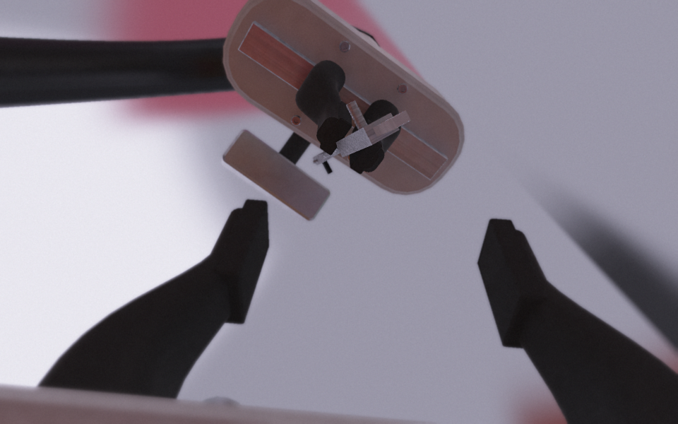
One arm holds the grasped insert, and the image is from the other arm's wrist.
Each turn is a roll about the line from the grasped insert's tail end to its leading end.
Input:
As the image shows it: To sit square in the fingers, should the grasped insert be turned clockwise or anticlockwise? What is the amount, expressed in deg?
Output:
anticlockwise, 30°
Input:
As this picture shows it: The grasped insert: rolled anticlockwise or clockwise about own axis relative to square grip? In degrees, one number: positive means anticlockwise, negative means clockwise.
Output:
-30
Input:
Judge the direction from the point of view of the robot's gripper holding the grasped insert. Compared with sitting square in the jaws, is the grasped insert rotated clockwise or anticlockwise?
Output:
anticlockwise
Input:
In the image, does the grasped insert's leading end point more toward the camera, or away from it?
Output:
toward
